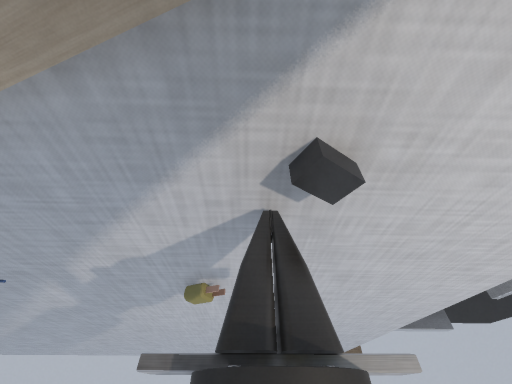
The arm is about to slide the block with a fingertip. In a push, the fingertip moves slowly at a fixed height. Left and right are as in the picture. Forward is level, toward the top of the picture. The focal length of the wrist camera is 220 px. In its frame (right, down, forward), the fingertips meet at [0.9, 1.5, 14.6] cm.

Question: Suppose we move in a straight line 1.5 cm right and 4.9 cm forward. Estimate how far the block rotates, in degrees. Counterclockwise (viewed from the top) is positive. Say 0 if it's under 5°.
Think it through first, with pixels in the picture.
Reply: The push goes from [269, 215] to [304, 155].
In the picture, it goes mostly up.
The center of mass is at [325, 173]. Projected to the push's height, it's at [323, 168].
The push's line passes left of the center of mass.
Pushing up, left of the center of mass, turns it clockwise.
Answer: -52
